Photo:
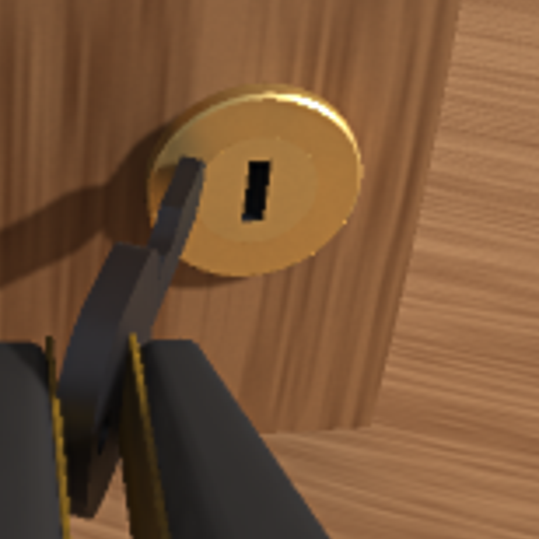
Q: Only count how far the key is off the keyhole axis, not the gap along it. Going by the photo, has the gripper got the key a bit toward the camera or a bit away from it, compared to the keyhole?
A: A bit toward the camera, 5.4 mm.

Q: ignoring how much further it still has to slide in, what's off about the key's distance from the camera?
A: it's too close

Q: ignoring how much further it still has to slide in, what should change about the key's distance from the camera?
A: make it farther

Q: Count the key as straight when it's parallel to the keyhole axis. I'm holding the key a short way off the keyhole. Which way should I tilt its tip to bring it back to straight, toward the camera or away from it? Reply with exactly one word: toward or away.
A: toward

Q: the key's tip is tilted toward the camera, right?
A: no

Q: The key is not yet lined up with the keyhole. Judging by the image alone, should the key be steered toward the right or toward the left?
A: Toward the right

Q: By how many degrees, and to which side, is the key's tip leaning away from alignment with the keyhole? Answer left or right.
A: 20 degrees, right

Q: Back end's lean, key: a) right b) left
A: b

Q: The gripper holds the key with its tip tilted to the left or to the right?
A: The tip is tilted to the right.
